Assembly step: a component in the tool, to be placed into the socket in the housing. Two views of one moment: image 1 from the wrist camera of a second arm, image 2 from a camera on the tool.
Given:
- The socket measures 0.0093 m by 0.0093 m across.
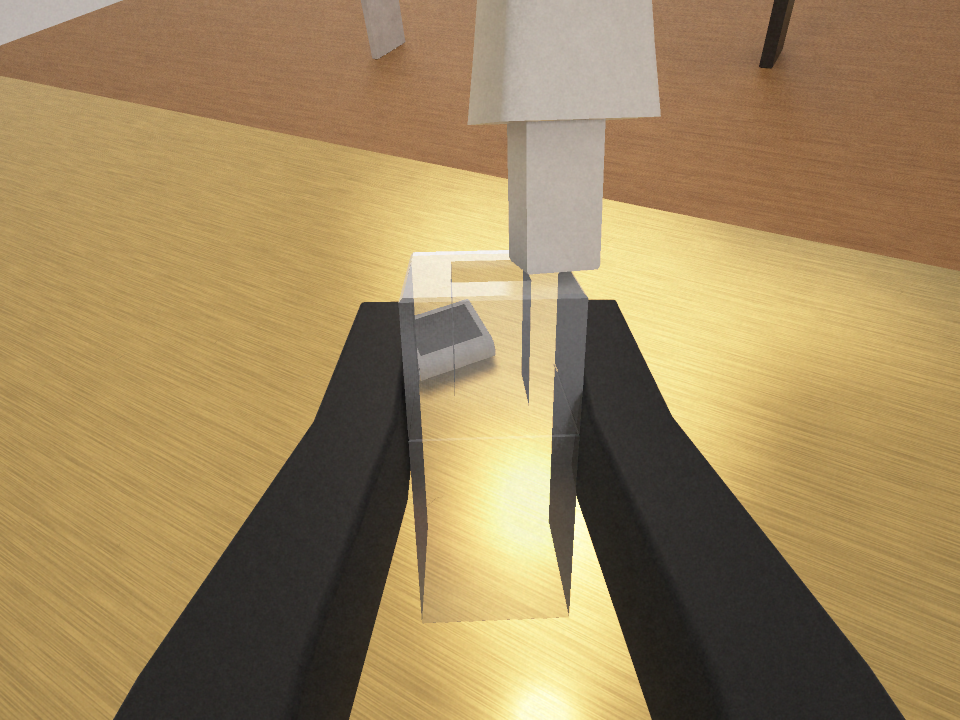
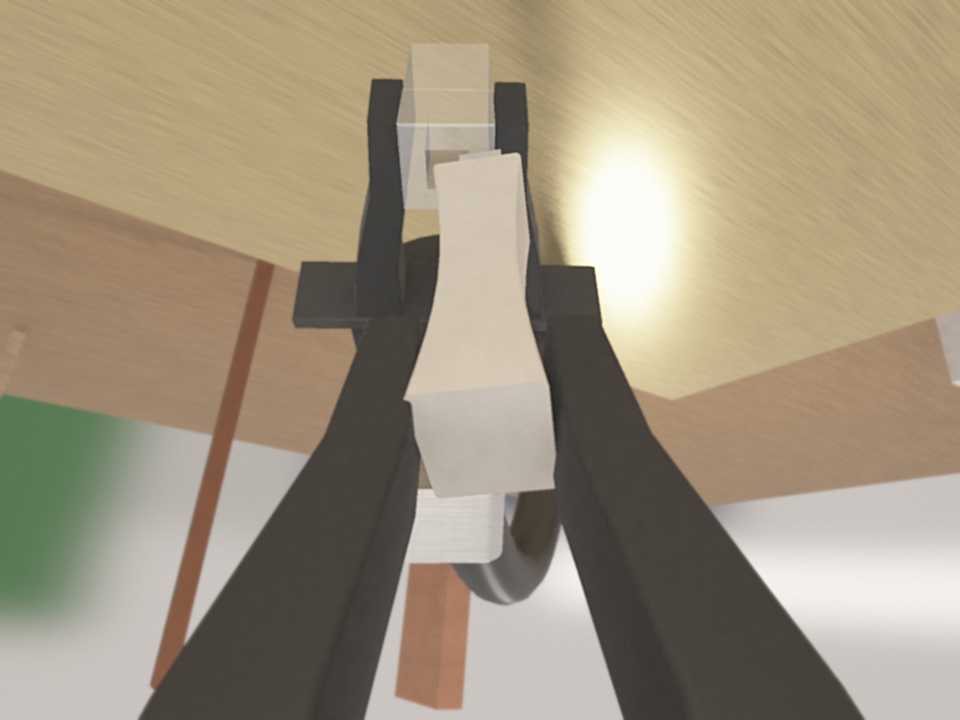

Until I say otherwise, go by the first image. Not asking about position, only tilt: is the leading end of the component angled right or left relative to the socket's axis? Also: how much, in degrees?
right, 1°

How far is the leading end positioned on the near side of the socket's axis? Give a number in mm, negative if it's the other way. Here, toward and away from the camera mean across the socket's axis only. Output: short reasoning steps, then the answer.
The first image: leading end at (552, 265), socket at (489, 270)
The second image: leading end at (482, 170), socket at (447, 169)
Let g be the gap along the axis, d the offset away from the first image's camera, and s the offset to the right in the first image
s ≈ 7.7 mm
In the first image it looks 0.6 mm out along the axis: 0.96 g + 0.28 d - 0.01 s = 0.6
In the second image it looks -0.3 mm out along the axis: 0.48 g - 0.88 d + 0.03 s = -0.3
Solving: g = 0.5 mm, d = 0.9 mm
So: -0.9

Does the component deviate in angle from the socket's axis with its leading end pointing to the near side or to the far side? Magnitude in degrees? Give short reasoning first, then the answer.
If it were straight, the component would be seen about 75° from end-on
It's seen about 78° from end-on
Its rear end leans 78 - 75 = 3° to the far side, so its leading end points to the near side
So: near side, 3°

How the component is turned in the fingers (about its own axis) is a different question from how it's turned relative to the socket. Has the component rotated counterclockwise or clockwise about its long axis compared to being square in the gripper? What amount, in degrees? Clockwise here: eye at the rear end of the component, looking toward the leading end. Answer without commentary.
counterclockwise, 9°

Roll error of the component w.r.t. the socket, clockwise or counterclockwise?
counterclockwise
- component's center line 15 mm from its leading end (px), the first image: (553, 134)
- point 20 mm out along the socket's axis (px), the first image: (487, 91)
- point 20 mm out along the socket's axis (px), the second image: (445, 221)
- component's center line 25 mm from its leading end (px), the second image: (483, 228)
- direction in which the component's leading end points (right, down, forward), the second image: [0.00, -0.67, 0.75]
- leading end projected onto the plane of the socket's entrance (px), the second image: (482, 169)
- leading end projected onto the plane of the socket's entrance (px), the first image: (552, 268)

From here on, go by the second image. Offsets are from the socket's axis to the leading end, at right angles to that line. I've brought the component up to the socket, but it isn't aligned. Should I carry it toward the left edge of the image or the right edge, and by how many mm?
The left edge, 7.8 mm

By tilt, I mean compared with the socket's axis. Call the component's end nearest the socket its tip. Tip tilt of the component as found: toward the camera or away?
As found, the tip is tilted 4° away from the camera.

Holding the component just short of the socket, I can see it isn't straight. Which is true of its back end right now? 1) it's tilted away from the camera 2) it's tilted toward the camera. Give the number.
2
